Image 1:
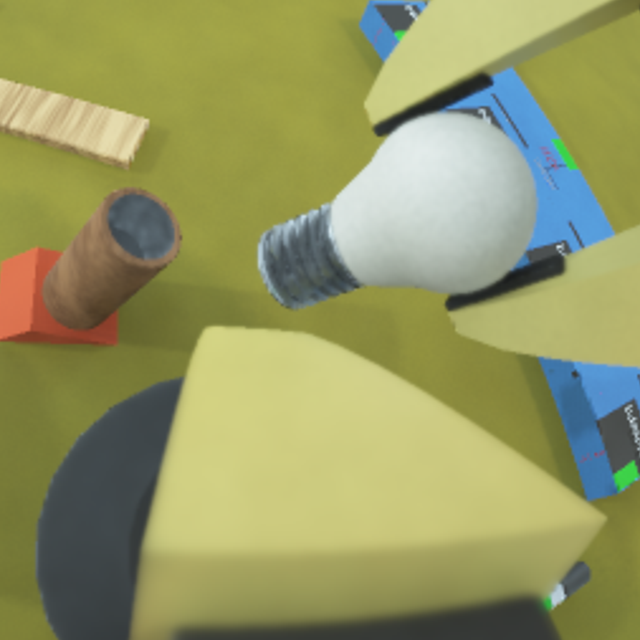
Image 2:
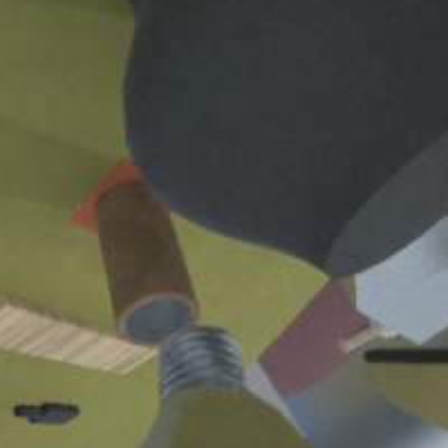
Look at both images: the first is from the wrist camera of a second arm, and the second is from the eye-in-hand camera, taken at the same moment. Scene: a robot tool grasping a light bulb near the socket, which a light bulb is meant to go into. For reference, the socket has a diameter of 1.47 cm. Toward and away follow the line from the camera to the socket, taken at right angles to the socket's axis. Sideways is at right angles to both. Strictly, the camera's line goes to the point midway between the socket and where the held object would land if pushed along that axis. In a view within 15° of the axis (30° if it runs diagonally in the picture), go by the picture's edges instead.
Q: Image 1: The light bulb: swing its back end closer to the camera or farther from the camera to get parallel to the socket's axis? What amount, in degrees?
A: closer, 9.2°
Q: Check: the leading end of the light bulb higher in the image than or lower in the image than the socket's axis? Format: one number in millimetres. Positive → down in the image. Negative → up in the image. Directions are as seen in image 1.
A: +21.8
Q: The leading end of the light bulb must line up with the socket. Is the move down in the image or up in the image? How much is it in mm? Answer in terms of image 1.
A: up, 21.8 mm
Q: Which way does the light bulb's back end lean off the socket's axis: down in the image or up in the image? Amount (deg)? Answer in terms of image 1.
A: down, 12.1°
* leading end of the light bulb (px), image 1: (282, 269)
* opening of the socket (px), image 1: (142, 226)
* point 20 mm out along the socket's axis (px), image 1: (193, 171)
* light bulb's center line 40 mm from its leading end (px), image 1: (518, 175)
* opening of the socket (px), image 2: (159, 321)
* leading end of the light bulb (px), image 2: (199, 353)
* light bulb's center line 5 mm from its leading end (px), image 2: (201, 374)
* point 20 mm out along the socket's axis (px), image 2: (179, 399)
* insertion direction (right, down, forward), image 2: [-0.17, -0.60, 0.78]
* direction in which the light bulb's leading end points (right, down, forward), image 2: [0.02, -0.45, 0.89]
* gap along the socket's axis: 25.1 mm
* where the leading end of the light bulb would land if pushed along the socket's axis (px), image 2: (168, 247)
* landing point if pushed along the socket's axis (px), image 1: (201, 323)
